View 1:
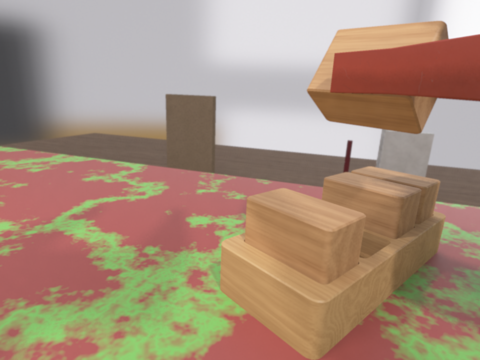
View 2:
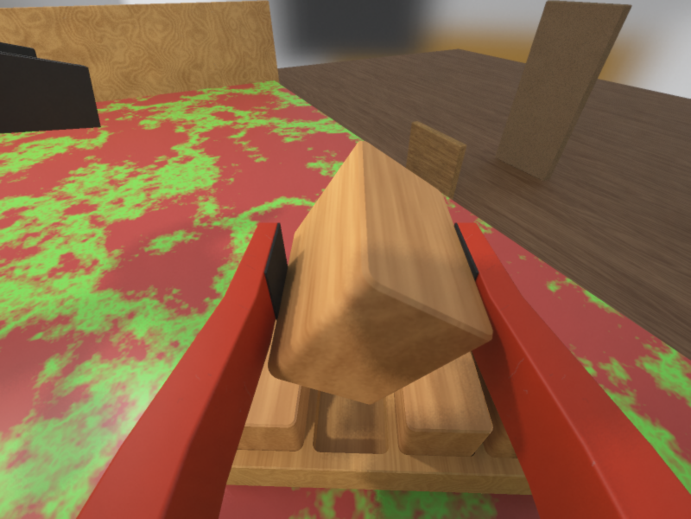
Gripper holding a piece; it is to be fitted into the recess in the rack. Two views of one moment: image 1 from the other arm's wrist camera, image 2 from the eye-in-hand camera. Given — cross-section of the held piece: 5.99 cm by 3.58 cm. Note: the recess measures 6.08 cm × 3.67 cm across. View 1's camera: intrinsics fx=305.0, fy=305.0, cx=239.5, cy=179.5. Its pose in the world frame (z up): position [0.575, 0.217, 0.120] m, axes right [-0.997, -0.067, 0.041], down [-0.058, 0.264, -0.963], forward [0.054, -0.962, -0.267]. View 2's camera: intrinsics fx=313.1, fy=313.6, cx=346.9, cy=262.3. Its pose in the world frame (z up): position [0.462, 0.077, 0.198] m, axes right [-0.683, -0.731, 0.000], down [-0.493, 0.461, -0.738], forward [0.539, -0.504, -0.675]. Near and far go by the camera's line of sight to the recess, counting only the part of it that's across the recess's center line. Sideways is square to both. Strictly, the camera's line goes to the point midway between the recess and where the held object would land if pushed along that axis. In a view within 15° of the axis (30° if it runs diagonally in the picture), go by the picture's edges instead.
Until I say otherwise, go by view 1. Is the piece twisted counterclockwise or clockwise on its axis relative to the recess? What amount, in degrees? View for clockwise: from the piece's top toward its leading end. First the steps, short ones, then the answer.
Across its leading end, its midline runs from (317, 106) to (414, 117)
Matched to the recess, that would run from (317, 107) to (414, 116)
So it's rolled about 2° counterclockwise
Final answer: 2° counterclockwise
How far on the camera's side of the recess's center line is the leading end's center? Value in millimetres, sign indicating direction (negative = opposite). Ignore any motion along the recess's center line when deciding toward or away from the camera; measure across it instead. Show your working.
View 1: leading end at (360, 111), recess at (335, 232)
View 2: leading end at (329, 306), recess at (351, 390)
Let g be the gap along the axis, d the offset away from view 1's camera, and s the offset to the right in view 1
s ≈ 4.4 mm
In view 1 it looks 70.2 mm out along the axis: 0.92 g + 0.4 d = 70.2
In view 2 it looks -8.2 mm across the axis (right is positive): 0.88 d + 0.47 s = -8.2
Solving: g = 81.4 mm, d = -11.7 mm
Final answer: +11.7
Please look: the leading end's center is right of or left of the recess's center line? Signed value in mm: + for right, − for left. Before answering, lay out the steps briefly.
Leading end at (360, 111), recess at (335, 232)
Gap along the axis ≈ 81.5 mm
Pushed straight in, it lands at (341, 241)
Its miss has a component of 7.1 px right
Scale that way ≈ 1.6 px/mm
Offset = 7.1 / 1.6 = 4.4 mm
Final answer: +4.4
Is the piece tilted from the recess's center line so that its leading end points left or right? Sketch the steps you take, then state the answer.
Leading end at (360, 111)
30 mm back along its center line: (381, 67)
If it were straight, that would be at (368, 55)
The difference has a component of 16.1 px right
At about 1.92 px/mm, that's 16.1 / 1.92 = 8.4 mm
Its top leans asin(8.4 / 30) = 16° that way, so its leading end points left
Final answer: Left
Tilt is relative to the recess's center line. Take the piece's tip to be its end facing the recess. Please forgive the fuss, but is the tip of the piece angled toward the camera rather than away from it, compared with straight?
Yes
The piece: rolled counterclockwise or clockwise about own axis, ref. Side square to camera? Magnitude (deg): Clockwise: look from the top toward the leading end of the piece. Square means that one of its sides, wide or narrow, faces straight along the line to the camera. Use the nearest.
30° clockwise
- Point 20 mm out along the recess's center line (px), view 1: (339, 205)
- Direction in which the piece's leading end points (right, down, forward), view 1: [-0.46, 0.88, -0.12]
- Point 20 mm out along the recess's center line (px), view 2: (352, 371)
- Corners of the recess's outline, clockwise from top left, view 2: (322, 341), (382, 342), (389, 454), (311, 452)
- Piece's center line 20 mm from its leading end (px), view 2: (363, 273)
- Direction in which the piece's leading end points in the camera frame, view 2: [-0.55, 0.59, 0.59]
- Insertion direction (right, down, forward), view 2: [0.00, 0.74, 0.68]
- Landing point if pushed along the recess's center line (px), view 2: (335, 407)
